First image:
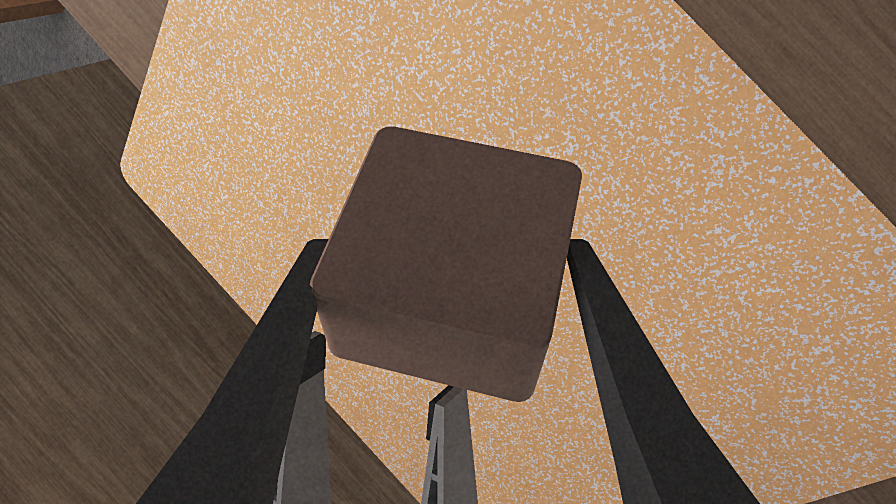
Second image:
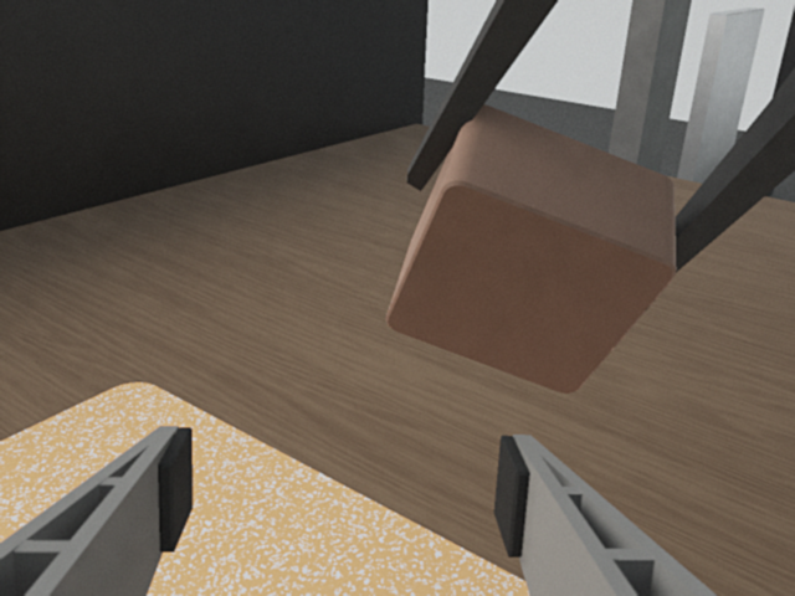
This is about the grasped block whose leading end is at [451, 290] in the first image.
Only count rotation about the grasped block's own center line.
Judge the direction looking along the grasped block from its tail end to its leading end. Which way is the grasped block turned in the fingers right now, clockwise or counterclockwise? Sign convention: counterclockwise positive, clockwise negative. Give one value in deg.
-15
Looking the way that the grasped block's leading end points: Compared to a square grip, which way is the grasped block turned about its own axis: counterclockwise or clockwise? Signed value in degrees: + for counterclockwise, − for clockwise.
-15
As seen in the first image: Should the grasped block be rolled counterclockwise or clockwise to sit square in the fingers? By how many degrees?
15° counterclockwise
